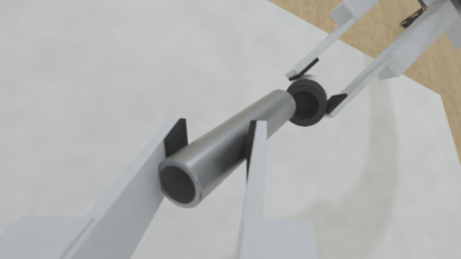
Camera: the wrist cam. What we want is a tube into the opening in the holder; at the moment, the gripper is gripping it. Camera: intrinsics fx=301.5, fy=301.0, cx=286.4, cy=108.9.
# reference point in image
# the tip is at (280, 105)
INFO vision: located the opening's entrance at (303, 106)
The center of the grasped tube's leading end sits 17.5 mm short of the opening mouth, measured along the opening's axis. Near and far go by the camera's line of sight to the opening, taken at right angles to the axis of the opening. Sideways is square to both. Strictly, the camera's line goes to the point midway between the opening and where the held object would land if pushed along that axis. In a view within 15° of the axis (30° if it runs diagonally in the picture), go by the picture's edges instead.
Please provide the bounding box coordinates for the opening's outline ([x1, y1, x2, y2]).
[288, 91, 318, 119]
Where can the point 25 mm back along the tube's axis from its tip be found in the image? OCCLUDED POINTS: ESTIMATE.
(258, 122)
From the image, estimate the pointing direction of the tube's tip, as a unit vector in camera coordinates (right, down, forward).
[0.38, -0.32, 0.87]
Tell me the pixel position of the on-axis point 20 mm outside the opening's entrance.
(299, 119)
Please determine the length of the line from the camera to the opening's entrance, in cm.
17.4 cm
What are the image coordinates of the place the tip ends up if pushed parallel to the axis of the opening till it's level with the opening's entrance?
(286, 94)
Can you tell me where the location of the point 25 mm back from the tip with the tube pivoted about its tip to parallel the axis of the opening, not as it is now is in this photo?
(270, 124)
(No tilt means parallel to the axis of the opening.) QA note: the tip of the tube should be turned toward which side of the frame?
Left
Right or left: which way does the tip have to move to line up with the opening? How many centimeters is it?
Right, 1.18 cm
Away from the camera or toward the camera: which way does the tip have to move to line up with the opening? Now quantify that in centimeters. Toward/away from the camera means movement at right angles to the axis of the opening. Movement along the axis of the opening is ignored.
Away, 0.22 cm
